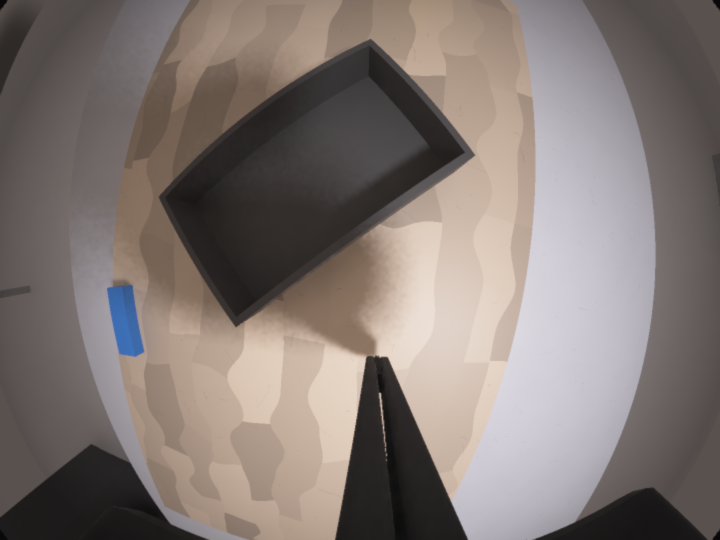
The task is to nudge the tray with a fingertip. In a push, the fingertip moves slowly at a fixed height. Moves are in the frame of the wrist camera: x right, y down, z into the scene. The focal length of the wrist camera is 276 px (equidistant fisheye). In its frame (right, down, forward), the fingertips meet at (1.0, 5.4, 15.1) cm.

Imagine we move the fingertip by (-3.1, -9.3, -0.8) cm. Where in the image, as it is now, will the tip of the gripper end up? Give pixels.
(319, 196)

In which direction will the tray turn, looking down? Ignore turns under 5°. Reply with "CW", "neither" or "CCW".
neither
